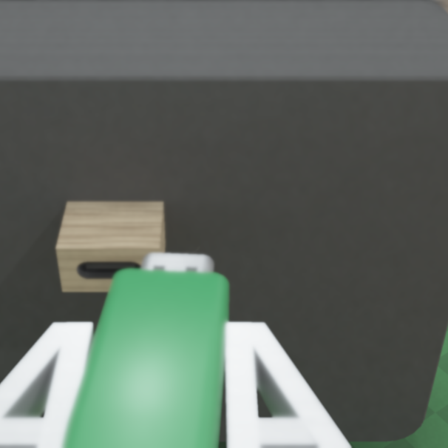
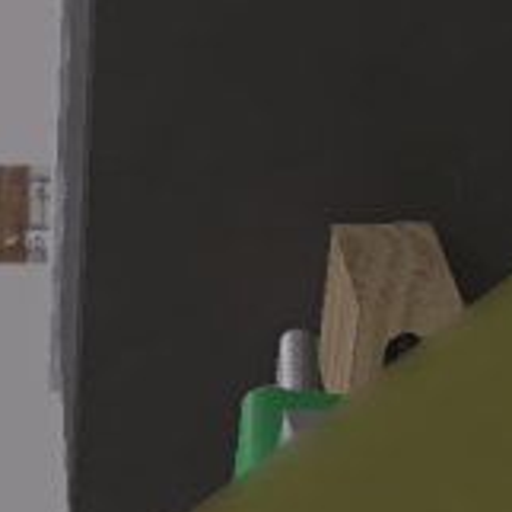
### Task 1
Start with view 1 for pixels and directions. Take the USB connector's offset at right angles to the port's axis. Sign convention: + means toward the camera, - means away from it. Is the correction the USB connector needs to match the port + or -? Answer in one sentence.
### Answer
The correction is -.
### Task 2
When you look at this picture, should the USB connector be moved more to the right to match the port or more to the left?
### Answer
left
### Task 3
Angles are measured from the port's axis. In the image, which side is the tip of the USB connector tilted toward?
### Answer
Right
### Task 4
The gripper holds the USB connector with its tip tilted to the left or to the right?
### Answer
The tip is tilted to the right.
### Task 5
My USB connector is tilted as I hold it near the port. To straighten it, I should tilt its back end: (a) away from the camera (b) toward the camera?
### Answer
a
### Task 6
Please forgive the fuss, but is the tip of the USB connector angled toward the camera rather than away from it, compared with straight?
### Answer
No
